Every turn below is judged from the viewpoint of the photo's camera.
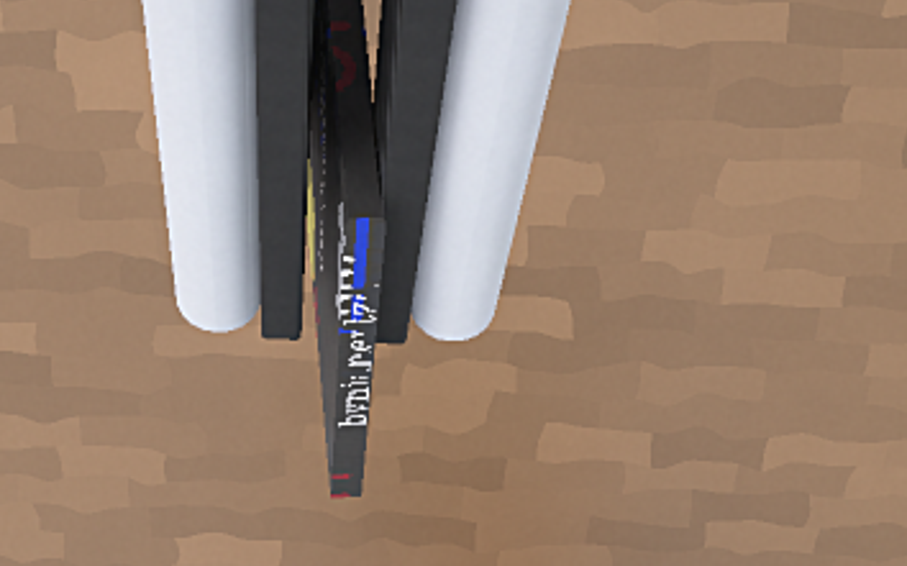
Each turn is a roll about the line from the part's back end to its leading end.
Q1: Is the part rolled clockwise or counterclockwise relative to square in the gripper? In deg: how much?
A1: counterclockwise, 6°
